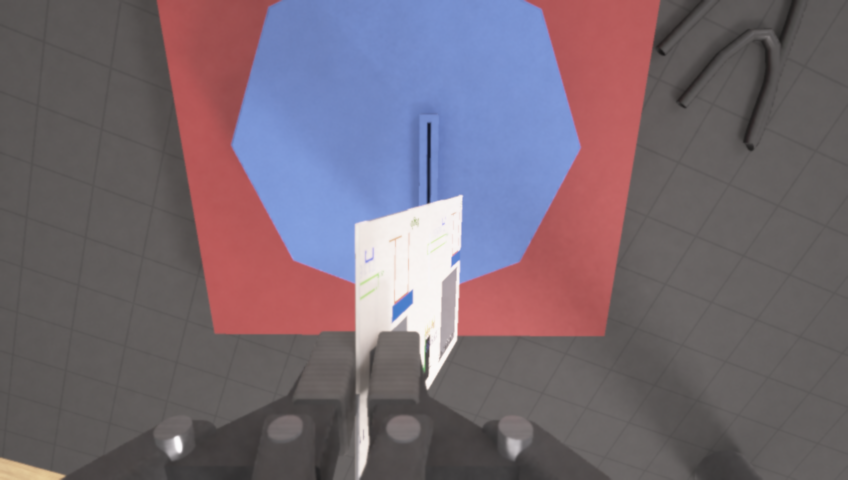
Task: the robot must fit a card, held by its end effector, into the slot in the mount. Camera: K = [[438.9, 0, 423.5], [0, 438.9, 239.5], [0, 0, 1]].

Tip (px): (458, 269)
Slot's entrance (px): (428, 190)
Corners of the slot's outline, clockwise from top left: (427, 124), (431, 124), (429, 250), (425, 250)
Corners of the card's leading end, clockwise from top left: (459, 199), (462, 199), (456, 336), (454, 335)
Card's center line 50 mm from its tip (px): (417, 311)
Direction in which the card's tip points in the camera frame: [0.29, -0.15, 0.95]
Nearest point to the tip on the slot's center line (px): (429, 210)
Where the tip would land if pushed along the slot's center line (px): (453, 241)

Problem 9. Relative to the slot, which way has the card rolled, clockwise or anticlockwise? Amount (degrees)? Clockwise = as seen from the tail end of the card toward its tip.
0°

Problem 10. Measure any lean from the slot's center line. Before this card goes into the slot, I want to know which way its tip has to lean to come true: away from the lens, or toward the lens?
Toward the lens

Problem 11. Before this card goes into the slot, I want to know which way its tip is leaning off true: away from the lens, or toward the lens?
Away from the lens

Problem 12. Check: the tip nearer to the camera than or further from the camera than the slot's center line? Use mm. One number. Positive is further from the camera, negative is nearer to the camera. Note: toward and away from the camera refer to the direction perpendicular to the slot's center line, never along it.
24

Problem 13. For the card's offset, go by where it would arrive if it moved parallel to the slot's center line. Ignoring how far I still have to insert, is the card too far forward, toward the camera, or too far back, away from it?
It's too far back.

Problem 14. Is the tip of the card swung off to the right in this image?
Yes.

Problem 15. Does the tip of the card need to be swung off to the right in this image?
No.

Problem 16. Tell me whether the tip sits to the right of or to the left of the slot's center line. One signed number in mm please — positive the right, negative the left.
8

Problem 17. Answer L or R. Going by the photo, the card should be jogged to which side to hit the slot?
L
